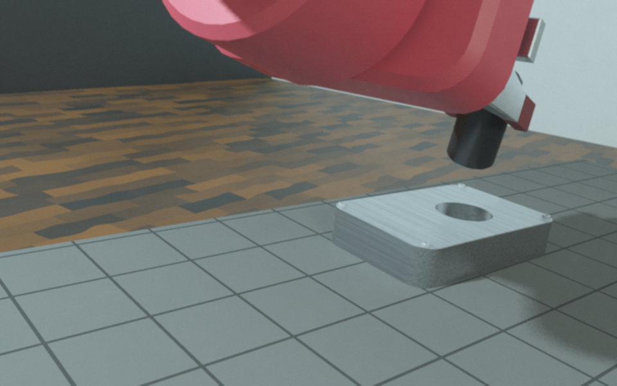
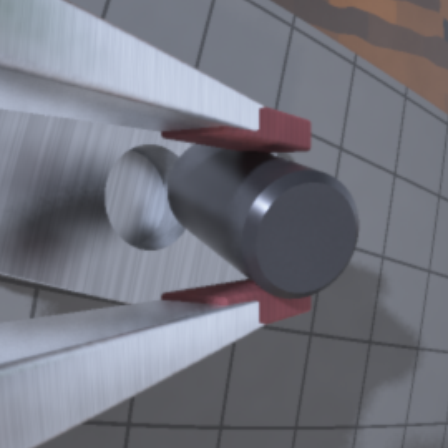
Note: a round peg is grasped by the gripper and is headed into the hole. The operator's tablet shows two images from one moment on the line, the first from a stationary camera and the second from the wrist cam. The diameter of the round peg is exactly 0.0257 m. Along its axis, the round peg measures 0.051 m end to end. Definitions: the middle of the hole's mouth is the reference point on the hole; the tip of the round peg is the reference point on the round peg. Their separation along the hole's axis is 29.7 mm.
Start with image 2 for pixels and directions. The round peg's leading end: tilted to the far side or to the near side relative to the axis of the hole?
Far side
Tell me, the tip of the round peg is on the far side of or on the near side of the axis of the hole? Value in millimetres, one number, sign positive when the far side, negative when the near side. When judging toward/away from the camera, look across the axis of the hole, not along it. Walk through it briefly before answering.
Image 2: leading end at (212, 186), hole at (151, 197)
Image 1: leading end at (469, 158), hole at (463, 211)
Let g be the gap along the axis, d the offset away from image 2's camera, and s the offset downward in image 2
s ≈ -2.2 mm
In image 2 it looks 15.8 mm out along the axis: 0.52 g + 0.85 d + 0.01 s = 15.8
In image 1 it looks 28.7 mm out along the axis: 0.96 g + 0.28 d - 0.09 s = 28.7
Solving: g = 29.5 mm, d = 0.5 mm
So: +0.5
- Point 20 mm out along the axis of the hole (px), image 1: (470, 176)
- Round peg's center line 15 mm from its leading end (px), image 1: (477, 134)
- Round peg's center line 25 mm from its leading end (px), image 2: (251, 207)
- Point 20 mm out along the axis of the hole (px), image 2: (190, 195)
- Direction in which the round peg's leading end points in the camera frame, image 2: [-0.52, -0.23, 0.82]
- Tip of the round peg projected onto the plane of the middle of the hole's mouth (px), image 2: (152, 189)
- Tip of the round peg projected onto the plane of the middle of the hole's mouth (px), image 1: (460, 210)
